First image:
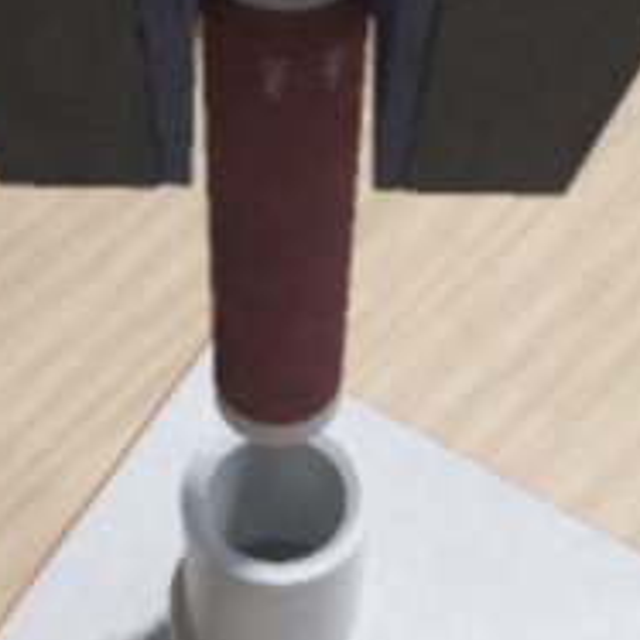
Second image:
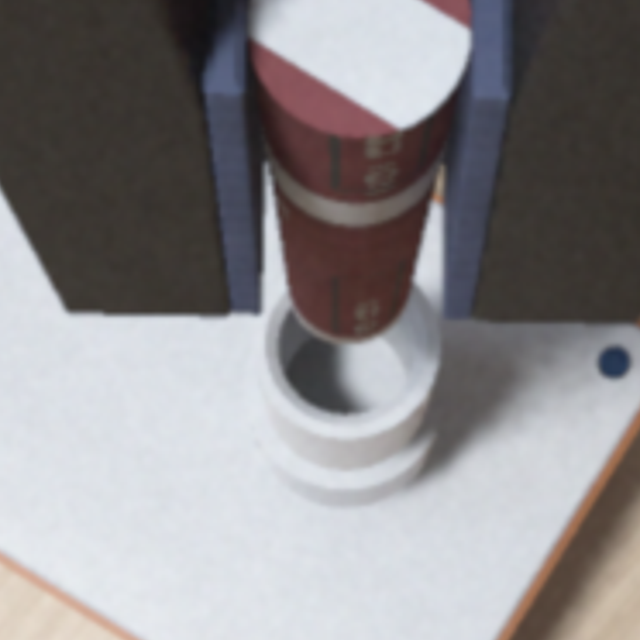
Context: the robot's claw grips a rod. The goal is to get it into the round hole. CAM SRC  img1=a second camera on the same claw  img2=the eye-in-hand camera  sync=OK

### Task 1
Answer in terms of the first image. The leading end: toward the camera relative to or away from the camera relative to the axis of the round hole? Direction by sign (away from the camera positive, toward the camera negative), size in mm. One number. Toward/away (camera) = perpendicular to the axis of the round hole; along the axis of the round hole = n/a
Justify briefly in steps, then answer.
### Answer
Leading end at (277, 390), round hole at (276, 493)
Gap along the axis ≈ 21.6 mm
Pushed straight in, it lands at (274, 505)
Its miss has a component of 11.6 px toward the camera
Scale that way ≈ 9.82 px/mm
Offset = 11.6 / 9.82 = 1.2 mm
Final answer: -1.2

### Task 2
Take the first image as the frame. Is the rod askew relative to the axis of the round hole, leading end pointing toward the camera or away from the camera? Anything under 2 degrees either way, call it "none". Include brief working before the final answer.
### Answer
If it were straight, the rod would be seen about 29° from end-on
It's seen about 32° from end-on
Its back end leans 32 - 29 = 3° away from the camera, so its leading end points toward the camera
Final answer: toward
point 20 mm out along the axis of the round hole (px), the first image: (279, 387)
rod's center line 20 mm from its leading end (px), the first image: (280, 244)
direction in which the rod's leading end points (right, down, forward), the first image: [-0.01, 0.49, 0.87]
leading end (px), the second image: (349, 282)
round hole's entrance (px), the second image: (346, 344)
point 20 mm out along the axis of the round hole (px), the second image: (346, 300)
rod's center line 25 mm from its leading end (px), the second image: (351, 221)
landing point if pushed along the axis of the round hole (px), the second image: (348, 332)
